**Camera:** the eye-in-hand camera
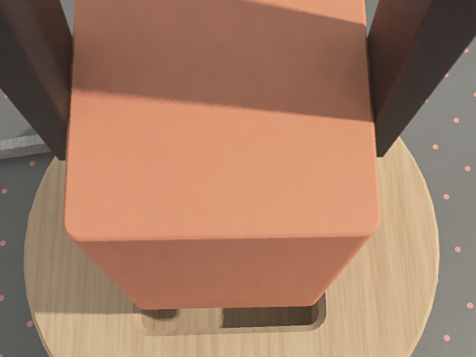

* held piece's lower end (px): [225, 218]
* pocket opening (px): [228, 240]
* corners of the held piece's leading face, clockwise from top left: [138, 135], [310, 133], [319, 306], [133, 310]
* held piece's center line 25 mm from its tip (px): [225, 192]
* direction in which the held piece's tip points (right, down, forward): [-0.04, 0.29, 0.96]
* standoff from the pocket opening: 13.0 mm
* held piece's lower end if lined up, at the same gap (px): [225, 225]
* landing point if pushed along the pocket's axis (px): [228, 233]

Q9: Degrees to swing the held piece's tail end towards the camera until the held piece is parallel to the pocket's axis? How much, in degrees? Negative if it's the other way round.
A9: -6

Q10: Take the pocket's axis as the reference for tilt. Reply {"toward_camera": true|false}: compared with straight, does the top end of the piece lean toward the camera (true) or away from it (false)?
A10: {"toward_camera": true}

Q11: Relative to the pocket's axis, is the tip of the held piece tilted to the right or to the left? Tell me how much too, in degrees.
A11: 2° left

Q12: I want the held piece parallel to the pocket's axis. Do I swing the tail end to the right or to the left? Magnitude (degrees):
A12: 2° left

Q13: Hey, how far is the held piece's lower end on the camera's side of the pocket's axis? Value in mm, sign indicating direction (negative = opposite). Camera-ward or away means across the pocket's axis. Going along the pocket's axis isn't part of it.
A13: -2.0

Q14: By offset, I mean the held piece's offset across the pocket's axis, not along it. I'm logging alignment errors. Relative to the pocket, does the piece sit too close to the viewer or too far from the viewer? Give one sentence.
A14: It sits too far from the viewer.
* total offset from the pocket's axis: 2.0 mm
